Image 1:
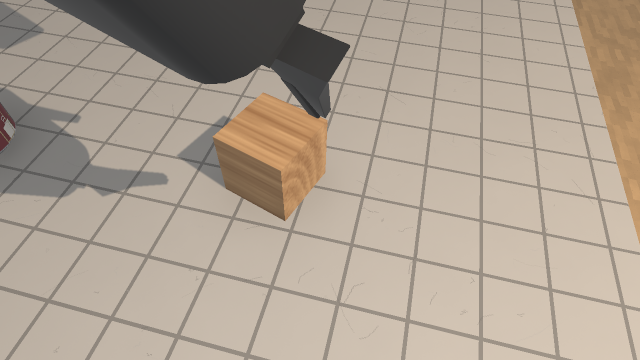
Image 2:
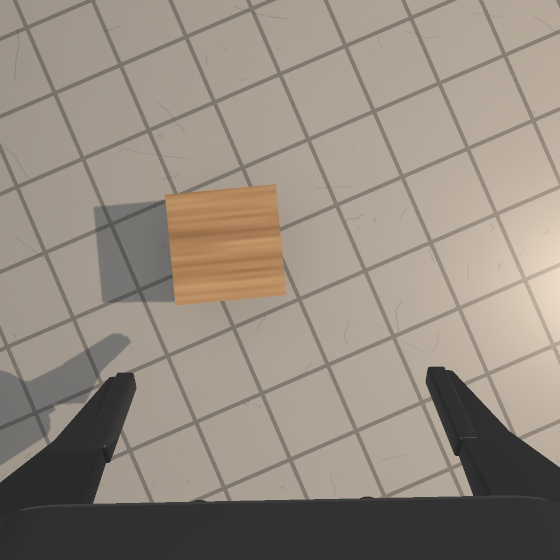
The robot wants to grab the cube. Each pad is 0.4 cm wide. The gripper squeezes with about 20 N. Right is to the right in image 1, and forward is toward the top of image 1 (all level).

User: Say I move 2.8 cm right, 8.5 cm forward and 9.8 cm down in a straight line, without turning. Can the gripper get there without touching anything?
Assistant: Yes
